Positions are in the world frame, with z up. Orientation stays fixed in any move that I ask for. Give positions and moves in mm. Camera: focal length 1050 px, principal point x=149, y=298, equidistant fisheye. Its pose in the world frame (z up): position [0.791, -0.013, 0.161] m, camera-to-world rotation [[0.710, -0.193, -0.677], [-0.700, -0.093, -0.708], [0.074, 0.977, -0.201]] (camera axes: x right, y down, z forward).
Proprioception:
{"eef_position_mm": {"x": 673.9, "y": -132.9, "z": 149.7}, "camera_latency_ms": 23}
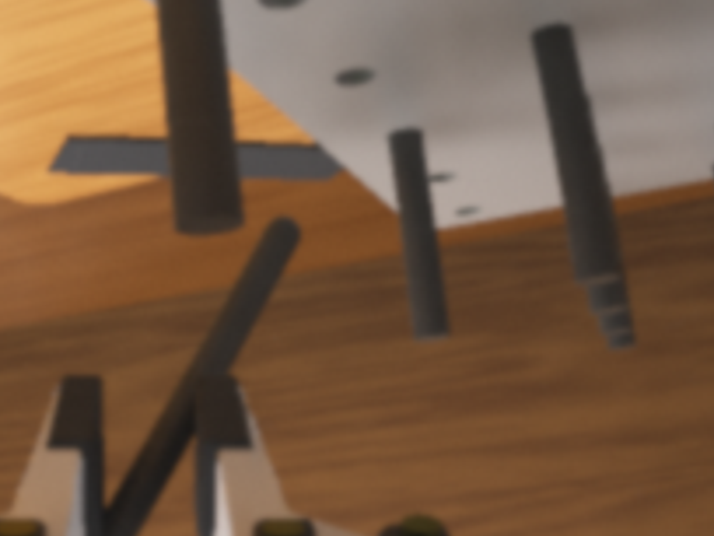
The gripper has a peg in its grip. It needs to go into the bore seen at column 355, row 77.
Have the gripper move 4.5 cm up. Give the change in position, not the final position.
{"x": 0.0, "y": 0.0, "z": 45.0}
